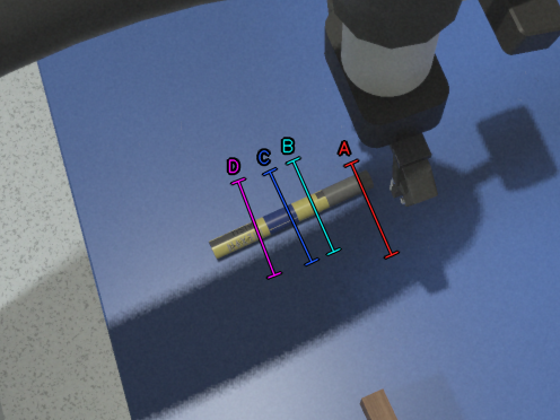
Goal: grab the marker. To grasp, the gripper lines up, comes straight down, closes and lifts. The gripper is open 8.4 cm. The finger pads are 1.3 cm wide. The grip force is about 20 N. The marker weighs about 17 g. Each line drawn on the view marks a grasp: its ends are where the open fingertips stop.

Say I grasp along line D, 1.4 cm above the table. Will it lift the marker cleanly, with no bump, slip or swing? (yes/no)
no
